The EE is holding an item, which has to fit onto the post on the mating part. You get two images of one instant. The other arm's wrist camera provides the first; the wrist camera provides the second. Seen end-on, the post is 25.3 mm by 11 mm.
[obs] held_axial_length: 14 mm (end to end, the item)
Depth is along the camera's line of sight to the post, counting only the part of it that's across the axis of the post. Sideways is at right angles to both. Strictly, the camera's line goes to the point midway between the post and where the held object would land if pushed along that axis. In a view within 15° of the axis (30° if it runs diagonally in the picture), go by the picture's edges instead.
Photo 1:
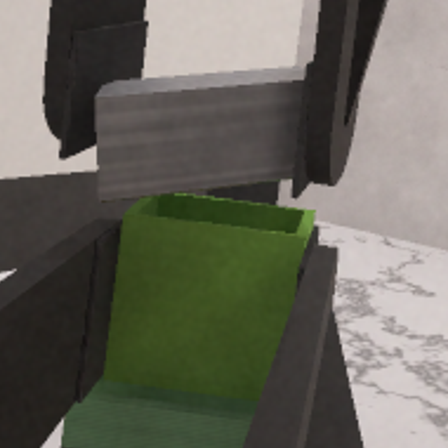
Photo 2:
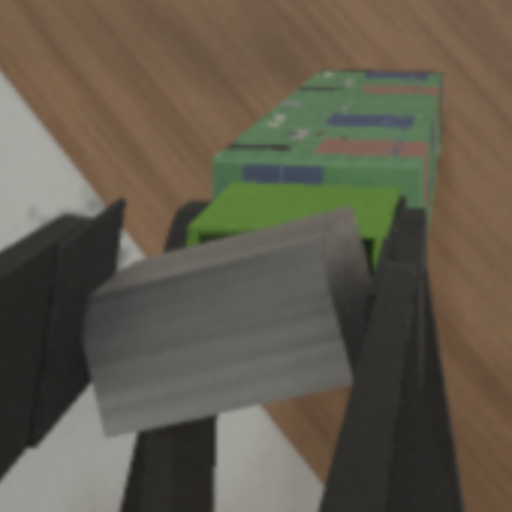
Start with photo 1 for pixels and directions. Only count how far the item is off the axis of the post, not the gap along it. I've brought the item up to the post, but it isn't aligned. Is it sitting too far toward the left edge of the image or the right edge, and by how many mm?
The left edge, 2.4 mm
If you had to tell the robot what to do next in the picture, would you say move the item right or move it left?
I'd say move it right.
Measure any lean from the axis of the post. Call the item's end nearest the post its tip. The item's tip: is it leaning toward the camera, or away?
toward
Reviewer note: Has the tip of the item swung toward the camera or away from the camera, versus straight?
The tip has swung 2° toward the camera.
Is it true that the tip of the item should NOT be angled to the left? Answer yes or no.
no
